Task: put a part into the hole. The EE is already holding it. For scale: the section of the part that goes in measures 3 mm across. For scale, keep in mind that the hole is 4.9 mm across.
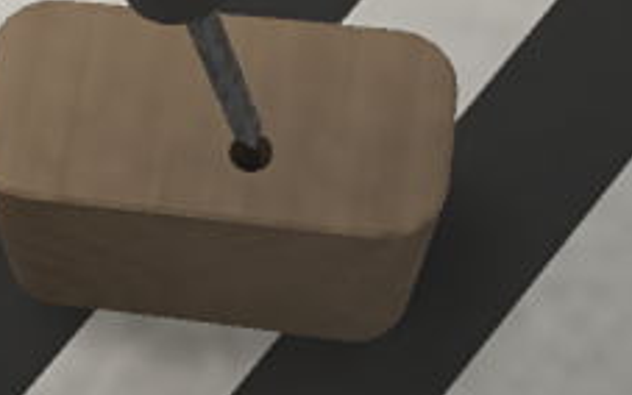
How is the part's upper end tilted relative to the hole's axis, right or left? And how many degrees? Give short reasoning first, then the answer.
Tip at (254, 146)
20 mm back along its center line: (216, 53)
If it were straight, that would be at (261, 49)
The difference has a component of 44.6 px left
At about 11.33 px/mm, that's 44.6 / 11.33 = 3.9 mm
Its upper end leans asin(3.9 / 20) = 11° that way, so its tip points right
Answer: Left, 11°

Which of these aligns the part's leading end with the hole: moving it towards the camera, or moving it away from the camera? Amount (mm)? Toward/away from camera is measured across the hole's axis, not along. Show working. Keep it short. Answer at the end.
Tip at (254, 146), hole at (250, 152)
Gap along the axis ≈ 13.9 mm
Pushed straight in, it lands at (251, 201)
Its miss has a component of 48.9 px towards the camera
Scale that way ≈ 8.29 px/mm
Offset = 48.9 / 8.29 = 5.9 mm
Answer: Away, 5.9 mm

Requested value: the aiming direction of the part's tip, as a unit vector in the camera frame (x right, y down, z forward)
[0.33, 0.31, 0.89]

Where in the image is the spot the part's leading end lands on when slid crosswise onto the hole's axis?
(254, 94)
